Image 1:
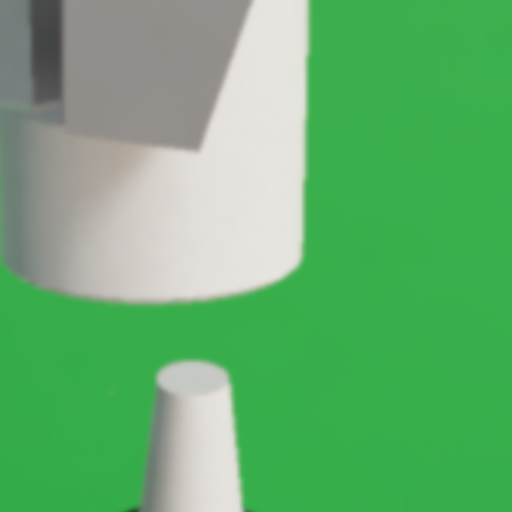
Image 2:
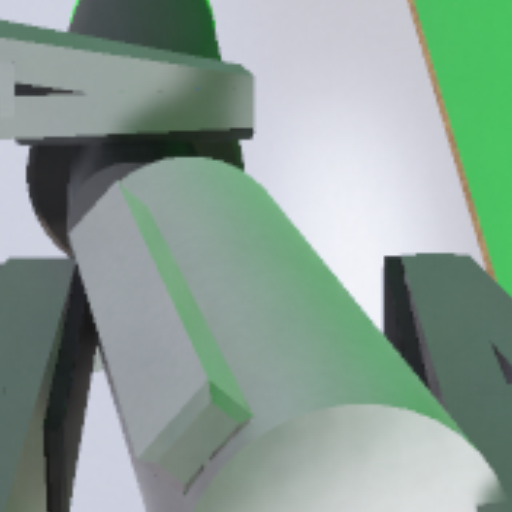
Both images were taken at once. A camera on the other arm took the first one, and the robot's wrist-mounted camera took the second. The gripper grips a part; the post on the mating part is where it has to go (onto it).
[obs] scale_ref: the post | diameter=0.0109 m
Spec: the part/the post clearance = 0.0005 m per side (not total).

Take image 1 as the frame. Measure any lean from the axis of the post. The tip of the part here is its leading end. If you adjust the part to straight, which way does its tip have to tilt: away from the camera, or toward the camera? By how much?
Away from the camera, 8 degrees
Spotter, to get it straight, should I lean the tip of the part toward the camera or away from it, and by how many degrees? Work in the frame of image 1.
Away from the camera, 8°
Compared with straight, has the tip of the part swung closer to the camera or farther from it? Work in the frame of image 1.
closer
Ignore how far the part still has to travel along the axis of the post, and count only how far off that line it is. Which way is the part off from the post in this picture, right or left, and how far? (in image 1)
Left, 2 mm
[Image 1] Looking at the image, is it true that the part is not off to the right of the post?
Yes
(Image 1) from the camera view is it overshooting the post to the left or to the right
to the left
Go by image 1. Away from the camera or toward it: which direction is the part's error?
Away from the camera.
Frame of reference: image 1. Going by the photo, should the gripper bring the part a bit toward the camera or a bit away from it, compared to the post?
A bit toward the camera, 4 mm.
